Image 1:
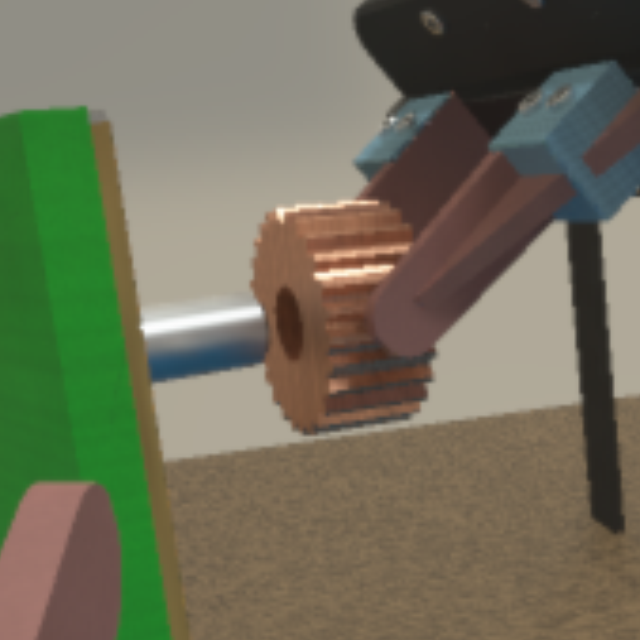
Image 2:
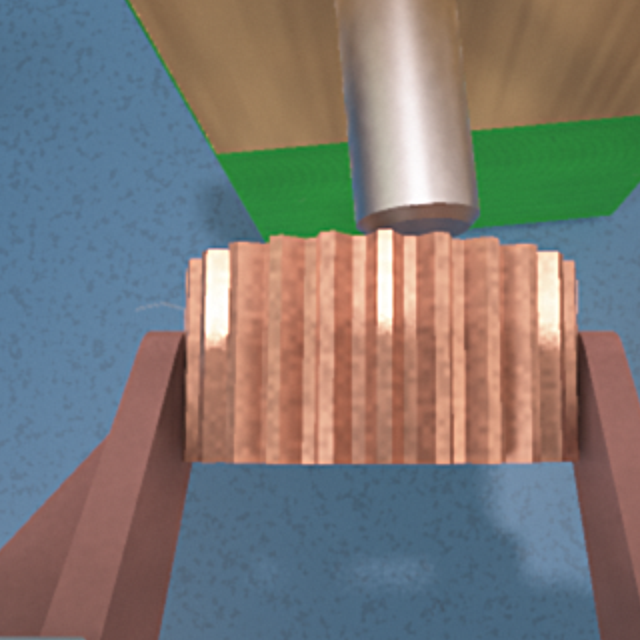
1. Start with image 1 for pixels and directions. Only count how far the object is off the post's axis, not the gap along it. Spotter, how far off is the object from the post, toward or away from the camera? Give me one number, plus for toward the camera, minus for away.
+3.8 mm
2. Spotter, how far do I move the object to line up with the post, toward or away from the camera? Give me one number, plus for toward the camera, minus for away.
-3.8 mm
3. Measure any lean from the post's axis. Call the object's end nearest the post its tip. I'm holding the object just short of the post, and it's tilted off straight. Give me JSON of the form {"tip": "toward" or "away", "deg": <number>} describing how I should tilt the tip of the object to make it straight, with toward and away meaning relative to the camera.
{"tip": "toward", "deg": 5}
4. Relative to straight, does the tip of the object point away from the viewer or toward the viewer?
away
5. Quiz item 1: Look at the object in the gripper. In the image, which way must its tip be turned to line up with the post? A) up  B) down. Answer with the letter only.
B
